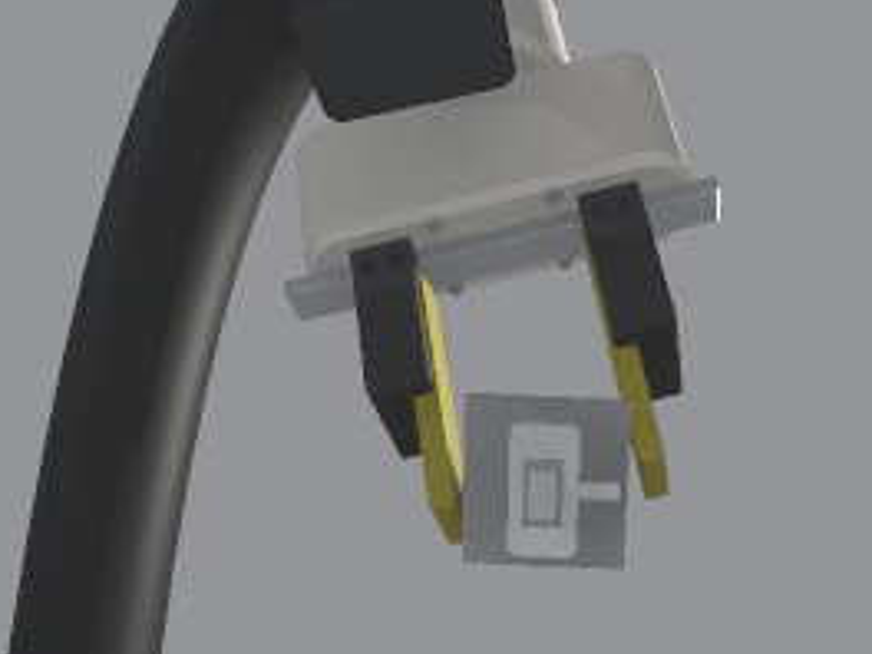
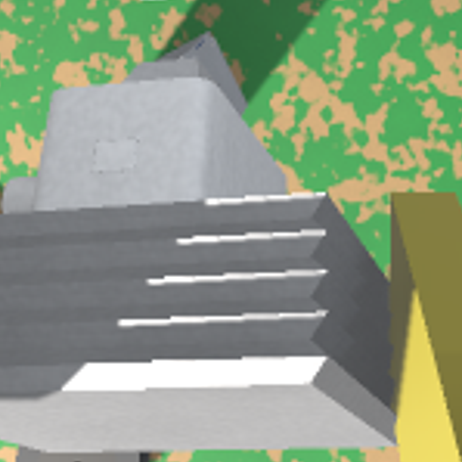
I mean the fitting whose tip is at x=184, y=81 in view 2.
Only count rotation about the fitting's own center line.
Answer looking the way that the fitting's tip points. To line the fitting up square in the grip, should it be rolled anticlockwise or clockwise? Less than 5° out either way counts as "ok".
clockwise
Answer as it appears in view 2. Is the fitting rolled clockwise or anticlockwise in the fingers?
anticlockwise
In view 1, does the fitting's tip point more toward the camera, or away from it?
toward
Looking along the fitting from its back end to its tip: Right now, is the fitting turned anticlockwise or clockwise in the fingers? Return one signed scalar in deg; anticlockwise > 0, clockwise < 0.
15.3
